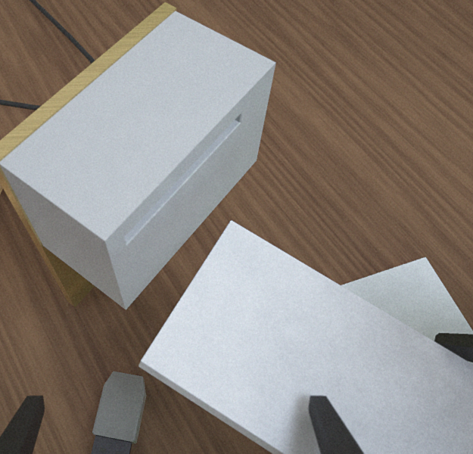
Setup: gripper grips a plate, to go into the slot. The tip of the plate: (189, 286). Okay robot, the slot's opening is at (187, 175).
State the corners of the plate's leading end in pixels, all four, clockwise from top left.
(231, 220), (227, 227), (138, 366), (140, 360)
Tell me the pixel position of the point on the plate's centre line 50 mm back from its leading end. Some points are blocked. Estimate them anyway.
(354, 388)
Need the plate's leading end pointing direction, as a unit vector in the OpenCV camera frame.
[-0.85, -0.52, 0.11]
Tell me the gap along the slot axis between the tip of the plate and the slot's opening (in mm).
17.7 mm
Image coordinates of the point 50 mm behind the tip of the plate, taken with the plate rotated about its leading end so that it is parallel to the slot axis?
(355, 406)
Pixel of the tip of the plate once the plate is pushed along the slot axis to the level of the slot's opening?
(138, 249)
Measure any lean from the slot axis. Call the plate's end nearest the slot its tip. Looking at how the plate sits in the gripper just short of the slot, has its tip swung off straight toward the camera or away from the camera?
Its tip has swung 12° toward the camera.
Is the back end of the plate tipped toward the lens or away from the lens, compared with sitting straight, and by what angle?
Away from the lens, 12°
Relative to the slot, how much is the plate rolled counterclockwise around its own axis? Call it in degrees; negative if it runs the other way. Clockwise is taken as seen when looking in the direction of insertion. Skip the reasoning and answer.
-12
